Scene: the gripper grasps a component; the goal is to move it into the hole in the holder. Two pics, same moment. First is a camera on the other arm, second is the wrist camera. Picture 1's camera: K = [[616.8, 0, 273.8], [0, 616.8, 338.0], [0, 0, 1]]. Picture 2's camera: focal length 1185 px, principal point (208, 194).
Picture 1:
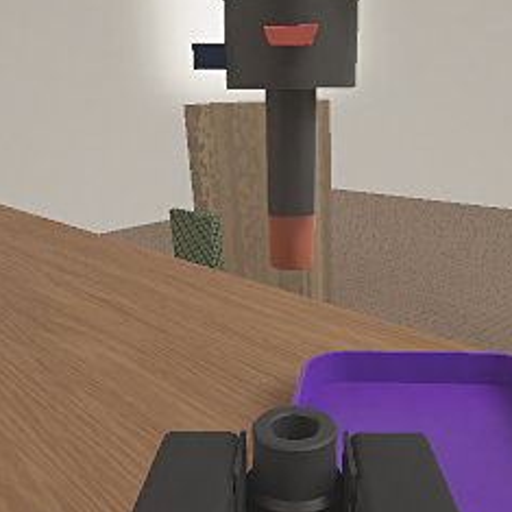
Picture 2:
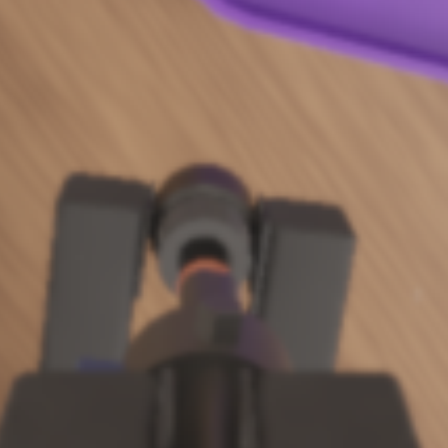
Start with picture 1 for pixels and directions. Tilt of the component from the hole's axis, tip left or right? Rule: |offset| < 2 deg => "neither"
neither
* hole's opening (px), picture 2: (203, 262)
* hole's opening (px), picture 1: (294, 425)
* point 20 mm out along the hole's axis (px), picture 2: (202, 318)
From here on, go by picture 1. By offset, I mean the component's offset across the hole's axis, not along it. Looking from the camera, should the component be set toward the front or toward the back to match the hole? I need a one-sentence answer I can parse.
It should be set toward the front.
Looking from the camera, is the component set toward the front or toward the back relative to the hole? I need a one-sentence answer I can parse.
It is set toward the back.
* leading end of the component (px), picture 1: (291, 264)
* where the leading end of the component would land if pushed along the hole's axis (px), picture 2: (206, 218)
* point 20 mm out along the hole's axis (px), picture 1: (294, 311)
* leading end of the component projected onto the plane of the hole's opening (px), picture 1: (291, 404)
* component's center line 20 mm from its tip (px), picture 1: (291, 131)
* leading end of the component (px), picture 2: (206, 286)
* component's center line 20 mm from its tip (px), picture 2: (206, 356)
